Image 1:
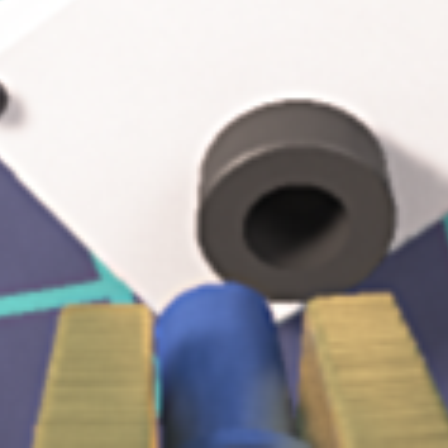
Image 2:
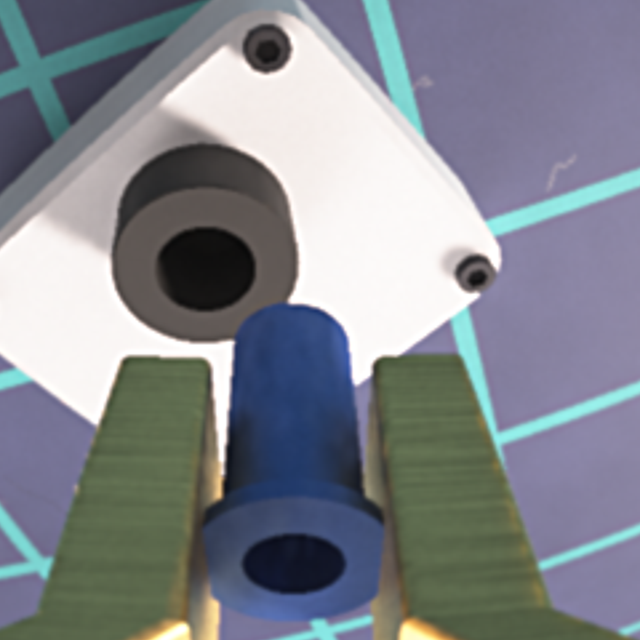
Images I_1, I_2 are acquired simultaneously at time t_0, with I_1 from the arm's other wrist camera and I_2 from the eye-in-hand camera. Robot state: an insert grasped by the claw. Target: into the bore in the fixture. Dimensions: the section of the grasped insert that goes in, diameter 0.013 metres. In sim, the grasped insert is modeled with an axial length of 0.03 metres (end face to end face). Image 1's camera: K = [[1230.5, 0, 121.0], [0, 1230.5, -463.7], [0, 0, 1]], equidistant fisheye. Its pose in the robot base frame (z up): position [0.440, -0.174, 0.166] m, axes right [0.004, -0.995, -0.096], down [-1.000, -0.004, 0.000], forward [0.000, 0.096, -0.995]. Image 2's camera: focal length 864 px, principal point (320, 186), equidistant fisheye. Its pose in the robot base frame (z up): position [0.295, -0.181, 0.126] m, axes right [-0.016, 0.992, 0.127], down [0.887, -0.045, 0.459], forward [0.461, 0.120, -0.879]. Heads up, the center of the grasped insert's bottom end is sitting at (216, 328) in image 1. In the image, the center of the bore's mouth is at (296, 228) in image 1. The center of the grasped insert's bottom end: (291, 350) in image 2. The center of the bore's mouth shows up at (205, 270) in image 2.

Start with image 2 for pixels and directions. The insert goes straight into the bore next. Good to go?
No. Swing the insert's tail end 5° to the right, pivoting on its tip. Move the insert 9 mm to the left and 1 mm away from the viewer. Then push it straight in.

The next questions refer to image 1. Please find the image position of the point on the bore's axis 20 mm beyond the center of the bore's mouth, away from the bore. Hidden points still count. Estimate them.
(302, 320)

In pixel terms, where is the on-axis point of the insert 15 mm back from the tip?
(226, 412)

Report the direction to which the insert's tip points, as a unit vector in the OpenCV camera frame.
[0.00, 0.00, 1.00]

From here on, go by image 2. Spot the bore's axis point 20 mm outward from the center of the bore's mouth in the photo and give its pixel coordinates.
(208, 368)

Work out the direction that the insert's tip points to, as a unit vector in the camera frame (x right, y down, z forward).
[-0.03, -0.46, 0.89]

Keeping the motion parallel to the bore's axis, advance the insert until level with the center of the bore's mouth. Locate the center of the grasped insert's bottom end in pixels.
(276, 256)

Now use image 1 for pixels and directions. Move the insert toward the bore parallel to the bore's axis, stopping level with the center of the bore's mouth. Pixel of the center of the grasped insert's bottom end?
(220, 237)

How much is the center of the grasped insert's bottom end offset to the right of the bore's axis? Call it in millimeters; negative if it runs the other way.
-9

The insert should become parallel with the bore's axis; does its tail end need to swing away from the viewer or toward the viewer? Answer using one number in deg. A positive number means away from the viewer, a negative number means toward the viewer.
0
